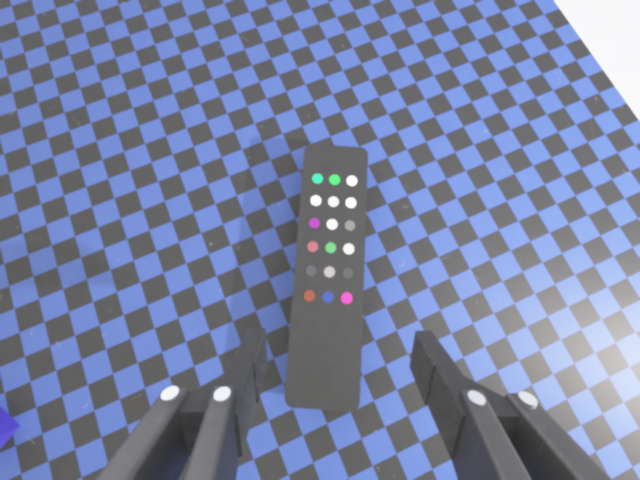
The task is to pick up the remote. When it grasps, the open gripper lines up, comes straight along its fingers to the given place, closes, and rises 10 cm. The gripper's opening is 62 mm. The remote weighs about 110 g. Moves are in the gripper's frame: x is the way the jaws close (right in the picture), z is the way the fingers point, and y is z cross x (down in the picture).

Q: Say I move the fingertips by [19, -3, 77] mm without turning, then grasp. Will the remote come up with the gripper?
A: No.

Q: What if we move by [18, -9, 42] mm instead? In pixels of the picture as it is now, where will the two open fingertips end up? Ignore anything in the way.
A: [312, 280] and [421, 282]

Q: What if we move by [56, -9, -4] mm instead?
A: [403, 337] and [557, 340]
